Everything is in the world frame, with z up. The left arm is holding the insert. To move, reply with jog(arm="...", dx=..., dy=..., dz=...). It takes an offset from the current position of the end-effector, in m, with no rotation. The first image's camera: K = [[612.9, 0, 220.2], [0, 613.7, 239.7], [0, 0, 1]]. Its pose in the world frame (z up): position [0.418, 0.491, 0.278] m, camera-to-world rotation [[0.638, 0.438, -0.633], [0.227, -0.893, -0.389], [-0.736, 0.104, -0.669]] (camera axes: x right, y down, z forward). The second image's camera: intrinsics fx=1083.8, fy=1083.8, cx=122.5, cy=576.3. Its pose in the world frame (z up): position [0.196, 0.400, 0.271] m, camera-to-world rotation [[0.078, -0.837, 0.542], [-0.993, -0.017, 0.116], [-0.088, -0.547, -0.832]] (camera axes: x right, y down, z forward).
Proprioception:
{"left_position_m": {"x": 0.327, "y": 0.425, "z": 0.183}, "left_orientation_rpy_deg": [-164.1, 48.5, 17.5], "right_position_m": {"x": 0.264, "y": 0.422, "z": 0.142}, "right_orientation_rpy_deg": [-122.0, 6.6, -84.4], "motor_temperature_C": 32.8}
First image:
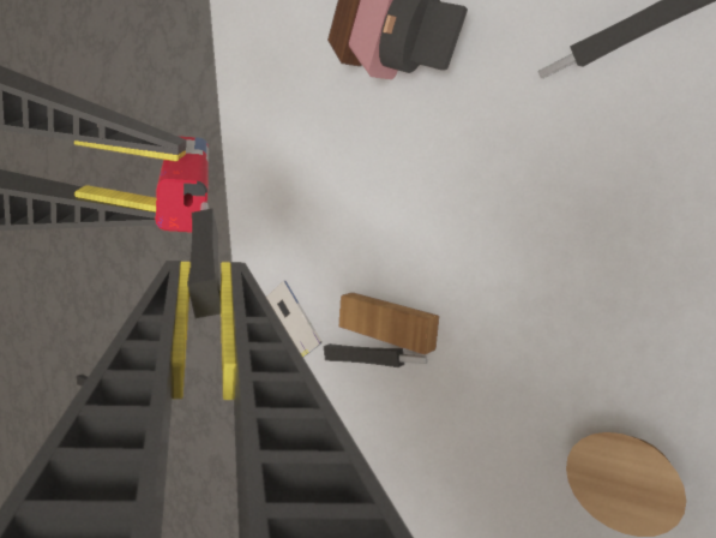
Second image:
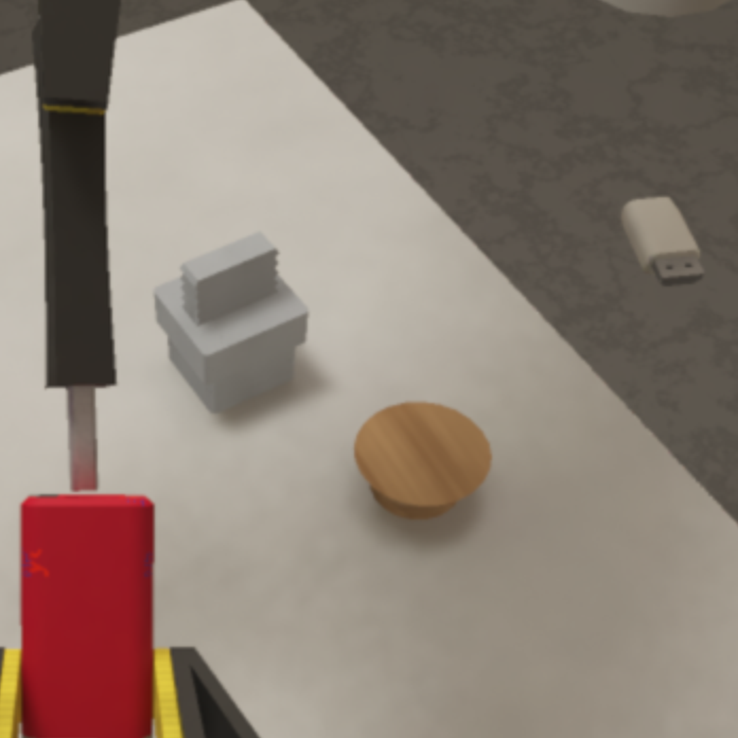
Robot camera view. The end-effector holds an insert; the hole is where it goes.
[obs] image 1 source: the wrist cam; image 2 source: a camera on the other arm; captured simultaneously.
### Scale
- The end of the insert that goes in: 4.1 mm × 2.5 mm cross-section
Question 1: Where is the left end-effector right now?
{"x": 0.327, "y": 0.425, "z": 0.183}
